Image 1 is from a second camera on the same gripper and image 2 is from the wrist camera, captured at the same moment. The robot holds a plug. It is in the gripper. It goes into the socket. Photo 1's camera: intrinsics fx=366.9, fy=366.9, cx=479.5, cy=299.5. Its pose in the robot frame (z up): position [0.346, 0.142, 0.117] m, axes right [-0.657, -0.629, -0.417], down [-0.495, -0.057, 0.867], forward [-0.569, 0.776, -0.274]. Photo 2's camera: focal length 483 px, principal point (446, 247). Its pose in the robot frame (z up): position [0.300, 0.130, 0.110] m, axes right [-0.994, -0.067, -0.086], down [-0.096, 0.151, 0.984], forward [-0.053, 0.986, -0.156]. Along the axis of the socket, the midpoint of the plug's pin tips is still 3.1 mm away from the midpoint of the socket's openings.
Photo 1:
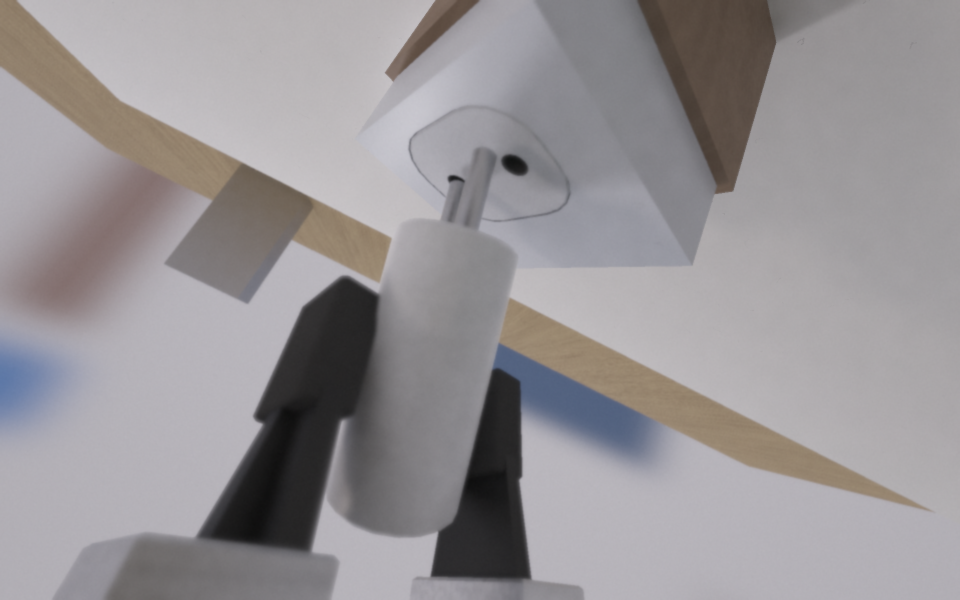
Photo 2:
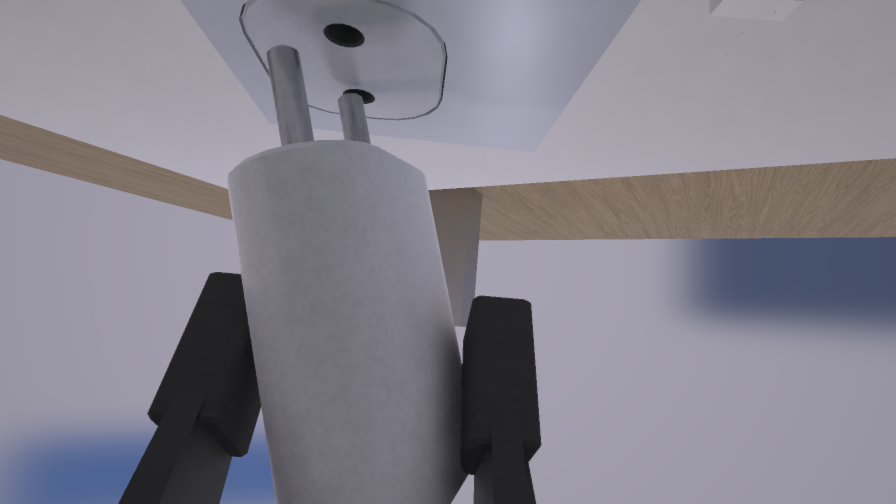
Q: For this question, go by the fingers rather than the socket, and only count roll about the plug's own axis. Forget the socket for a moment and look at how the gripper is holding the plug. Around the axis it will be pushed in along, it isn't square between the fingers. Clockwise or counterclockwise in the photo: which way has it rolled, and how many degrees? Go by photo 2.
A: counterclockwise, 20 degrees
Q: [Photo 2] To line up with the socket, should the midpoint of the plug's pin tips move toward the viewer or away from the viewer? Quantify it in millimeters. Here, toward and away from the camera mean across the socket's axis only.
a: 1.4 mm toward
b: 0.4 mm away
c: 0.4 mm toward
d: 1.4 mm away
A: d
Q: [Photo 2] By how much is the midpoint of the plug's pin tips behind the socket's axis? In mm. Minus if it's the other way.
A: -1.4
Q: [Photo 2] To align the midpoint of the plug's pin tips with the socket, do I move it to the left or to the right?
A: right
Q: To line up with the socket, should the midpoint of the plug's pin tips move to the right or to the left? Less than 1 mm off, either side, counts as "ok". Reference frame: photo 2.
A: right
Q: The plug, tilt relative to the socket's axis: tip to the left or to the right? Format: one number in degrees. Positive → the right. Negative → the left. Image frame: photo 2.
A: -16
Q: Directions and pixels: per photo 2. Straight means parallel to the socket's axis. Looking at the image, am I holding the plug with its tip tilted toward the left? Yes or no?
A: Yes
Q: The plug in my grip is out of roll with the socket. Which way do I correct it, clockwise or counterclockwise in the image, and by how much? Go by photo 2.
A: Clockwise, by 22°.
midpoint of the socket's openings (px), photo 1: (484, 175)
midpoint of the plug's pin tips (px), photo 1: (471, 169)
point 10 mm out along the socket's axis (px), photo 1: (464, 212)
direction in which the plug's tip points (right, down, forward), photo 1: [0.24, -0.97, 0.07]
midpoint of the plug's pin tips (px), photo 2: (320, 76)
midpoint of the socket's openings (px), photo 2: (352, 69)
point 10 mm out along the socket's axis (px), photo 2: (345, 127)
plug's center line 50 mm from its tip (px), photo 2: (376, 398)
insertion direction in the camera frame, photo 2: [0.09, -0.98, 0.16]
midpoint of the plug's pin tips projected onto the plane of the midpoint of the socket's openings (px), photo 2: (322, 58)
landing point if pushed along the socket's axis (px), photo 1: (477, 158)
